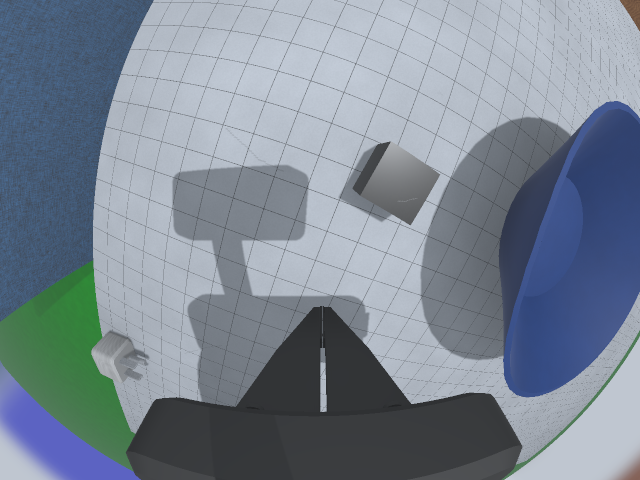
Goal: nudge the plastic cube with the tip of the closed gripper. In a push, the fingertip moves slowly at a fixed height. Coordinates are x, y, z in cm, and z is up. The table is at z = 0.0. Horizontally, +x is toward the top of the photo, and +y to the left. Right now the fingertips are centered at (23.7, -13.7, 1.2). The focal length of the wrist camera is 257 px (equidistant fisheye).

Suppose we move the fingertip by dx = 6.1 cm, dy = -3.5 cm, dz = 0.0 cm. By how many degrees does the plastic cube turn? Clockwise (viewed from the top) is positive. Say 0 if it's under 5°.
-30
